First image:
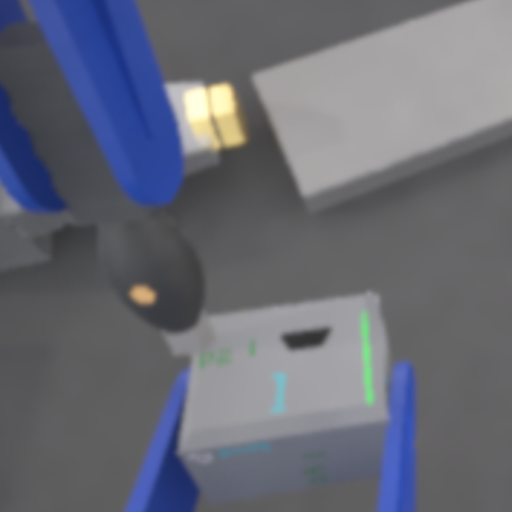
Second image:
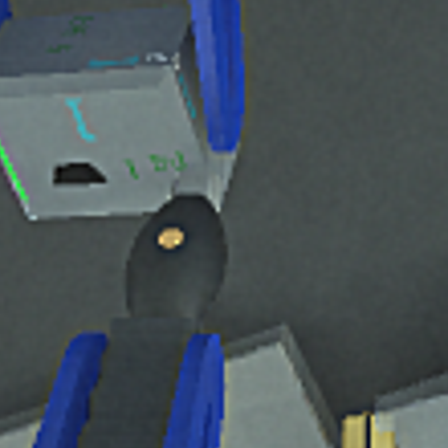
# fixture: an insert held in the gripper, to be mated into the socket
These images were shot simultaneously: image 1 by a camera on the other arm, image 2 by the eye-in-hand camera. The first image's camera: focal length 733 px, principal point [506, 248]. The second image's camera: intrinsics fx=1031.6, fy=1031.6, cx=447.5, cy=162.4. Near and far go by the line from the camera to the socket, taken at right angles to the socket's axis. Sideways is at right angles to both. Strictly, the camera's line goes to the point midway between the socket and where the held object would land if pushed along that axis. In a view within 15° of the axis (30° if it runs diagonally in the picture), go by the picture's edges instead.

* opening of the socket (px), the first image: [306, 339]
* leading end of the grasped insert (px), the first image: [191, 347]
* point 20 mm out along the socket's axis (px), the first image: [274, 239]
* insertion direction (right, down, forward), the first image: [0.01, 0.72, 0.70]
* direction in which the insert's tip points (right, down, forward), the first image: [0.06, 0.77, 0.64]
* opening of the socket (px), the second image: [76, 174]
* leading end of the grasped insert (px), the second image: [197, 176]
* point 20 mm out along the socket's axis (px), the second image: [21, 286]
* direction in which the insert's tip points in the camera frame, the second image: [-0.01, -0.70, 0.71]
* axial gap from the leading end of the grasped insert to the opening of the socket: 0 mm
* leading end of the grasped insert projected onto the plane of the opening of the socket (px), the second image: [198, 174]
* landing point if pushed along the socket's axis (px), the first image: [192, 348]

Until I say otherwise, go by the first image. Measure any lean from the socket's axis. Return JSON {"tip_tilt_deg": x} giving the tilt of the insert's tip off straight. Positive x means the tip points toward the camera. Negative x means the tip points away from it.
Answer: {"tip_tilt_deg": 5.7}

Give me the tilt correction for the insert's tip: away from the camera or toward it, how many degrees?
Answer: Away from the camera, 5.7°

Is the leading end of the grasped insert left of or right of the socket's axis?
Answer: left

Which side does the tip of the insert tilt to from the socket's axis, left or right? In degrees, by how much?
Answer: 0.2° right

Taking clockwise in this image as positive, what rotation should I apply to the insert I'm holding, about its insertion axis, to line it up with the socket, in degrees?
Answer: -7.7°

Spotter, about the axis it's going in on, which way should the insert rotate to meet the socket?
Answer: Counterclockwise

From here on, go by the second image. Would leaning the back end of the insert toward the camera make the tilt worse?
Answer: No

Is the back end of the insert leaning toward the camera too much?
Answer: No

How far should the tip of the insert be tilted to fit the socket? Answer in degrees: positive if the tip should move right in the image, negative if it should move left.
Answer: +4.6°

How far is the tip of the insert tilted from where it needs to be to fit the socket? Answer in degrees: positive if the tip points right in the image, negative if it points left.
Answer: -4.6°
